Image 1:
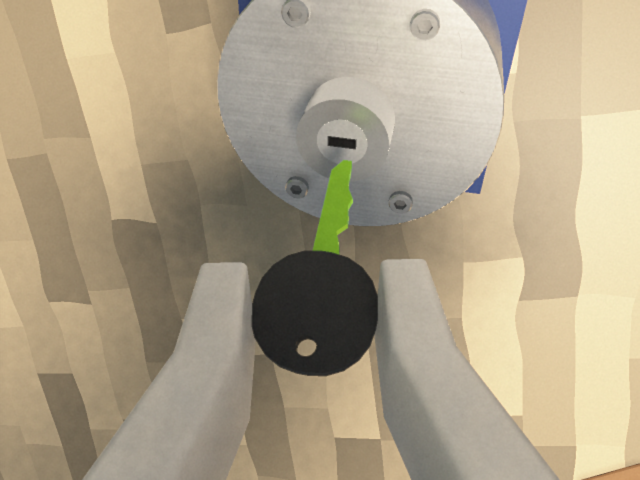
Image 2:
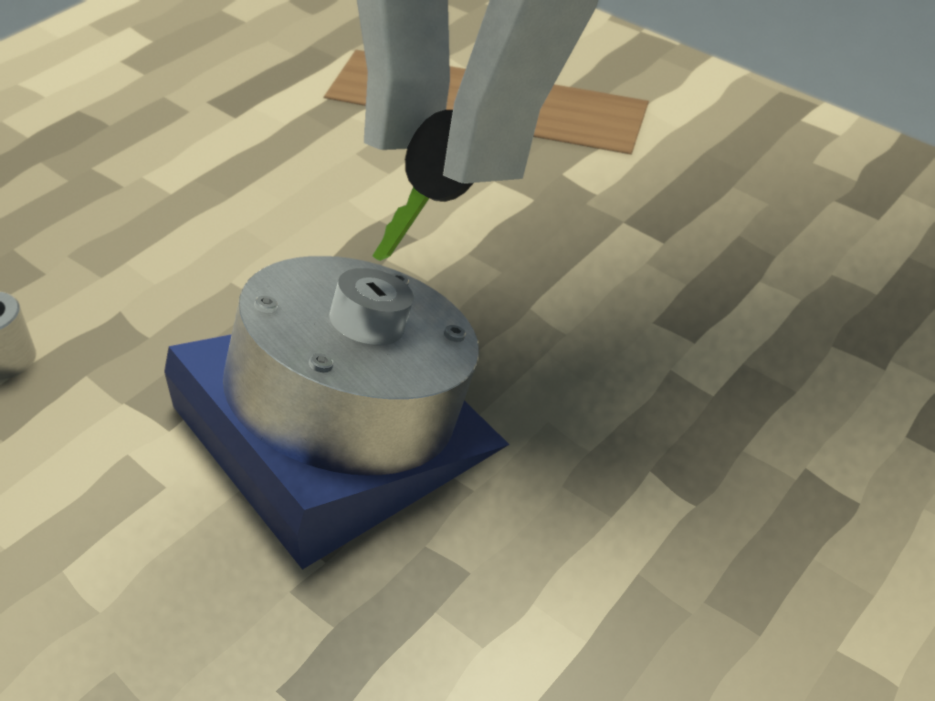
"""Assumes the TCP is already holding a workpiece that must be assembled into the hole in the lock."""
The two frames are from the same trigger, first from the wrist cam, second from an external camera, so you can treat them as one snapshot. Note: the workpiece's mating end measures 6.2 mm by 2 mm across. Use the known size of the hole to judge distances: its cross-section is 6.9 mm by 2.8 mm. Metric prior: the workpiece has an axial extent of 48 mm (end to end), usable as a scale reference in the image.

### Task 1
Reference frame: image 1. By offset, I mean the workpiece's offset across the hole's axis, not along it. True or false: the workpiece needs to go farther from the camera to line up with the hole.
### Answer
True
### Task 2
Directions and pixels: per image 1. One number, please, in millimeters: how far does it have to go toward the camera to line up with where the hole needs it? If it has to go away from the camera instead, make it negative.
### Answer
-1.1 mm
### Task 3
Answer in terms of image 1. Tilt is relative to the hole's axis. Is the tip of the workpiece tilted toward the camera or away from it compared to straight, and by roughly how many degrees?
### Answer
Toward the camera, 24°
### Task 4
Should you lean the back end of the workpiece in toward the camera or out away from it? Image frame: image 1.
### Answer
toward
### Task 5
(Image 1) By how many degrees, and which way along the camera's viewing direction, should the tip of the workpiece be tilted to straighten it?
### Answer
24° away from the camera
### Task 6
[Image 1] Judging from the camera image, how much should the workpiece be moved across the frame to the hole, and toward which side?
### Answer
2.8 mm toward the left
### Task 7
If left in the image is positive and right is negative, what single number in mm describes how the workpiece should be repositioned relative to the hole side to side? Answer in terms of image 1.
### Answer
+2.8 mm
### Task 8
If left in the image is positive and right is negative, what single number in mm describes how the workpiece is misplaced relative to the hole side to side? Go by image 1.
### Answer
-2.8 mm
